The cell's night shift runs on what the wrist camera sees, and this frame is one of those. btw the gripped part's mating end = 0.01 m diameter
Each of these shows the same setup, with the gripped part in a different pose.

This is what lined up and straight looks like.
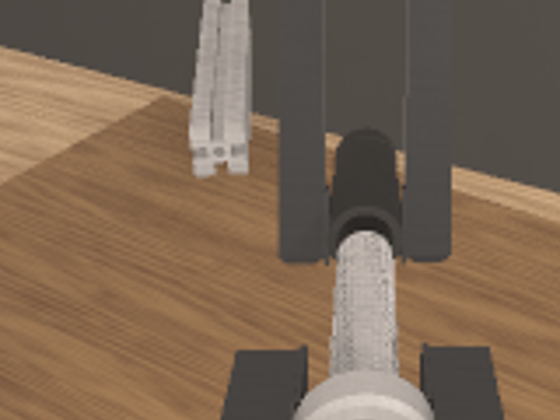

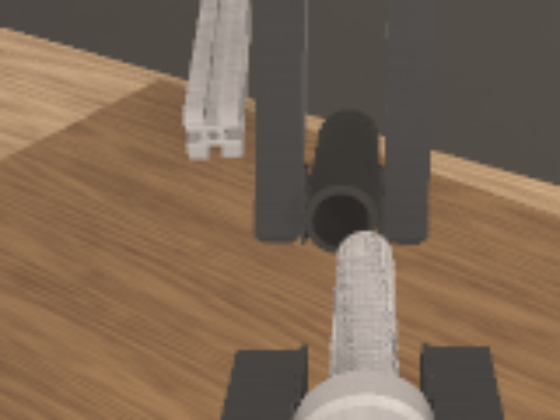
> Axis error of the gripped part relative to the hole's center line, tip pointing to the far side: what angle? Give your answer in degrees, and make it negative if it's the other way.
0
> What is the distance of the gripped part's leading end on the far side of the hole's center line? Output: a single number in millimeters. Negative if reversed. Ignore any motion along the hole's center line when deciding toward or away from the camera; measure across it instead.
+3.7
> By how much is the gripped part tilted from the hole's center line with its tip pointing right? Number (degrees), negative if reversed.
-1
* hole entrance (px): (340, 220)
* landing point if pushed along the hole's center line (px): (365, 240)
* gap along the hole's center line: 6.5 mm

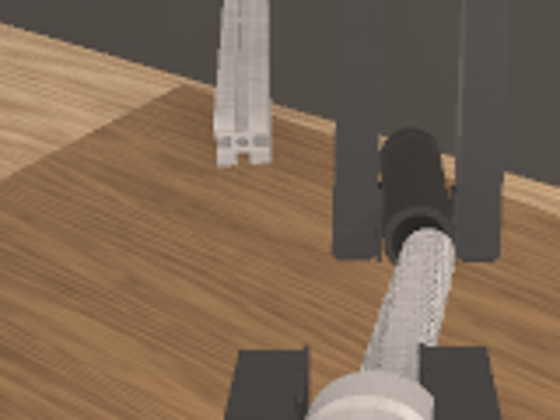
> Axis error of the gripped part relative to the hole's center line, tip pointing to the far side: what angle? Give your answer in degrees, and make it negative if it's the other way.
+1
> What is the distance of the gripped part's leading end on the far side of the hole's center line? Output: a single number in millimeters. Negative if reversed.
-1.4
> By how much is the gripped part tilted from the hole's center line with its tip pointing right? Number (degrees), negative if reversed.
+10
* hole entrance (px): (419, 241)
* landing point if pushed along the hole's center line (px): (426, 233)
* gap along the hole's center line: 8.6 mm
